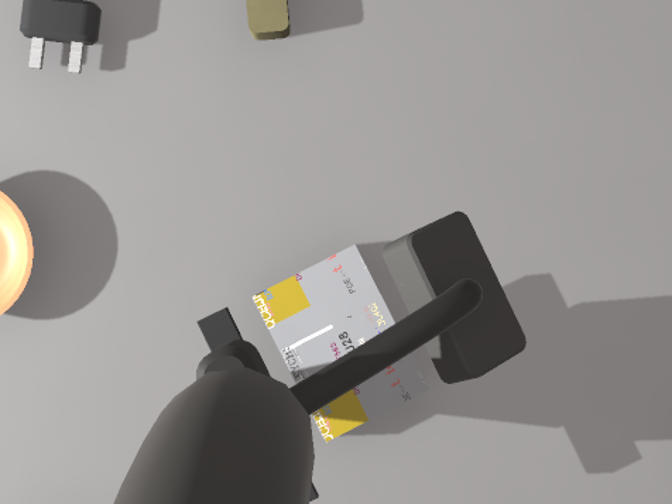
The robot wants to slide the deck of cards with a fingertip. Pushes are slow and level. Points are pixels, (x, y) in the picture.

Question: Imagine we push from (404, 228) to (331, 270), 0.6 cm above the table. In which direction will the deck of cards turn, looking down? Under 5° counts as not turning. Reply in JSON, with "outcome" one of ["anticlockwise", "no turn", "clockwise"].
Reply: {"outcome": "anticlockwise"}
